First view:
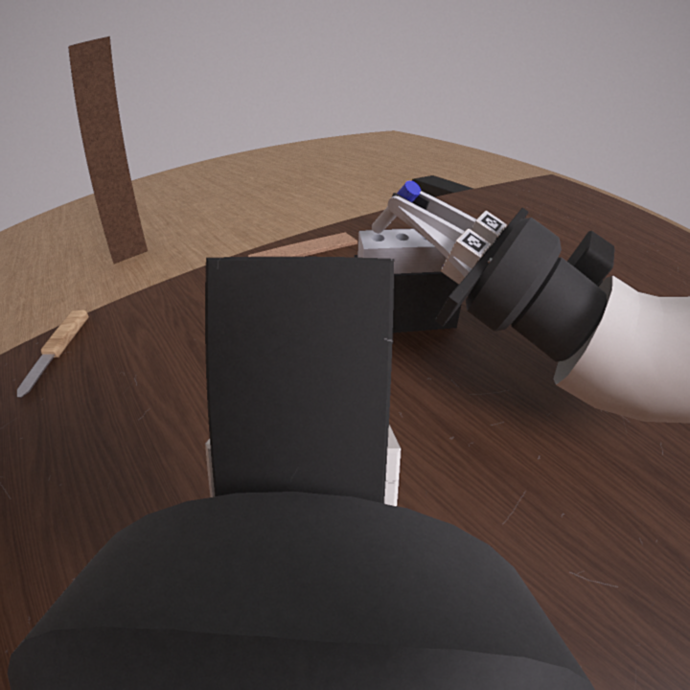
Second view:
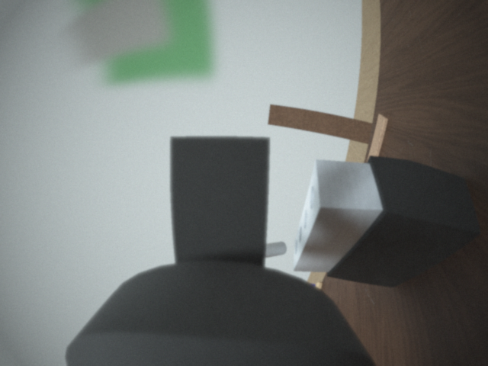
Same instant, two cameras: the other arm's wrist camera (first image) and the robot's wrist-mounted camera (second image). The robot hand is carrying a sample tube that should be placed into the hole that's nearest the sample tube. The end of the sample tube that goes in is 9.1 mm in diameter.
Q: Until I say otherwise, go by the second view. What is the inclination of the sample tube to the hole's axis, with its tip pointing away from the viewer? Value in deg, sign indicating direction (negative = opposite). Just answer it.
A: 28

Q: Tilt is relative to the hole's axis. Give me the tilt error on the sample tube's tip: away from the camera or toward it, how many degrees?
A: Away from the camera, 28°

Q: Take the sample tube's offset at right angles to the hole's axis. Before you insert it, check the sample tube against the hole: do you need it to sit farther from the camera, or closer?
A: Closer

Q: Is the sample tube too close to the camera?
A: No.
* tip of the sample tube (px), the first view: (376, 228)
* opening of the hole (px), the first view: (378, 237)
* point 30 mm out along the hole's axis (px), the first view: (381, 203)
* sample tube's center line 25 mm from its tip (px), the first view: (393, 209)
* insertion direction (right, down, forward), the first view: [-0.02, 0.64, 0.77]
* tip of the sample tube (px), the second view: (283, 247)
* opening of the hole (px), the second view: (296, 246)
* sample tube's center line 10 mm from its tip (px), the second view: (270, 250)
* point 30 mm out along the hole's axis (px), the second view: (251, 243)
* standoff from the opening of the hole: 8.4 mm
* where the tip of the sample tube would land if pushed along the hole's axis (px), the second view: (296, 248)
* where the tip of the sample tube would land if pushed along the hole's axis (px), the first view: (375, 238)

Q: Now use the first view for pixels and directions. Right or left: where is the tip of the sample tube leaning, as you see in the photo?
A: left

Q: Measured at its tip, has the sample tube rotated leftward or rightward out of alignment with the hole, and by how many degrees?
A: Leftward, 25°
